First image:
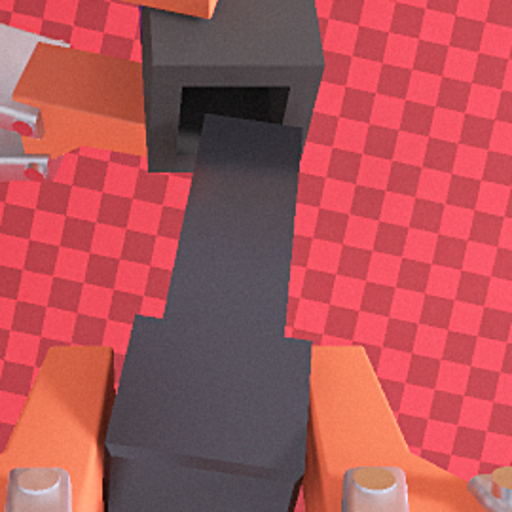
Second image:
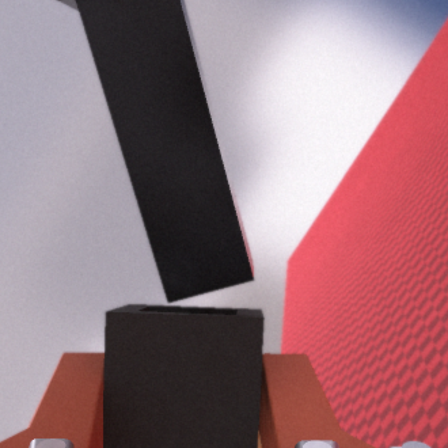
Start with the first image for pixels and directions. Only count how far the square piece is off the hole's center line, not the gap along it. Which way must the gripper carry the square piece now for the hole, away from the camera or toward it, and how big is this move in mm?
Toward the camera, 4.6 mm.
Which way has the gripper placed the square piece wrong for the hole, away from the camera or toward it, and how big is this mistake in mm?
Away from the camera, 4.6 mm.
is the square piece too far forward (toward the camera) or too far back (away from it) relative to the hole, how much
too far back, 4.6 mm
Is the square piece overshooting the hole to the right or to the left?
right
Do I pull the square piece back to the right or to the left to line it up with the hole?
left
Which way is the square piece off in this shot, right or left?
It's off to the right.
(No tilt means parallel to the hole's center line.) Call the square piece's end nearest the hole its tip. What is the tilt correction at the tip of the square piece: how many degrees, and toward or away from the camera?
19° toward the camera
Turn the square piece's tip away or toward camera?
toward
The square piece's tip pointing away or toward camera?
away
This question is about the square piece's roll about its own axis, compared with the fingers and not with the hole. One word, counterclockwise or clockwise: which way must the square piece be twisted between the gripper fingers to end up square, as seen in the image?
counterclockwise
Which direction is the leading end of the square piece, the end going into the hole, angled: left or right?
right
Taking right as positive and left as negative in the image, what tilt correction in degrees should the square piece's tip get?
-8°
